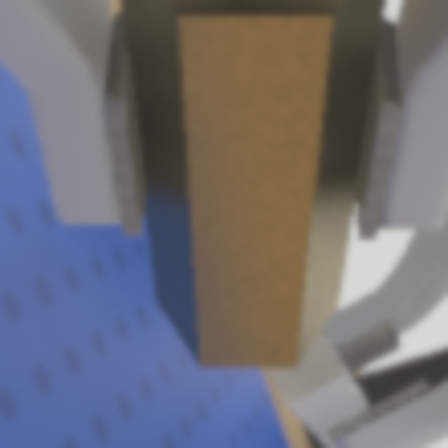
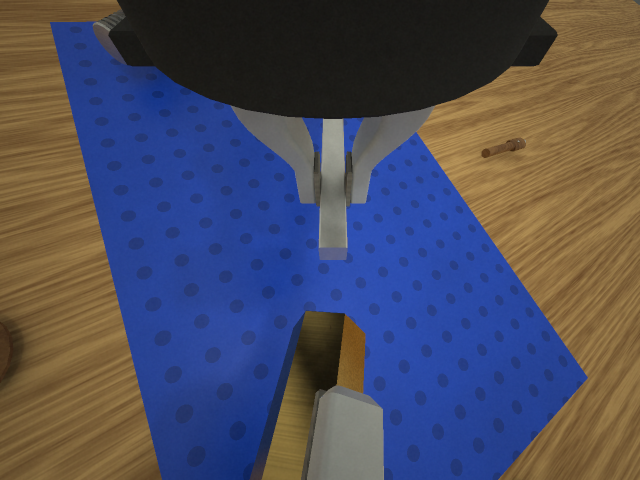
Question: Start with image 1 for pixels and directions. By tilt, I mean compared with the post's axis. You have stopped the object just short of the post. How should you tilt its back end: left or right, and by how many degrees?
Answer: Left, 14°
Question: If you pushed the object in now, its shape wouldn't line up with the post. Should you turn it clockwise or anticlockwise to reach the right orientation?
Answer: Turn it clockwise.
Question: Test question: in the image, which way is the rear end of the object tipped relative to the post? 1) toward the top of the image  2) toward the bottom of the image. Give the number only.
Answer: 1
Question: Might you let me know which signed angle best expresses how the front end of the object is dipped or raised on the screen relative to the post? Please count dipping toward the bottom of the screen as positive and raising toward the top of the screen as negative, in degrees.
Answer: +16°
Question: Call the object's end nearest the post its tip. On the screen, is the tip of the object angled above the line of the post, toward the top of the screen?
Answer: No
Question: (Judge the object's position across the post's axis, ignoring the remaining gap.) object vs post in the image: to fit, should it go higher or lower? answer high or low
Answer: low
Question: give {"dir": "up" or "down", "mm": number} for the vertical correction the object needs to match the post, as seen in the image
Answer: {"dir": "down", "mm": 0.7}
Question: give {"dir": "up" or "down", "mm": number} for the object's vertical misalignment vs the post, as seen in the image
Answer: {"dir": "up", "mm": 0.7}
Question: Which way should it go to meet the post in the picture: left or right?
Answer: Right
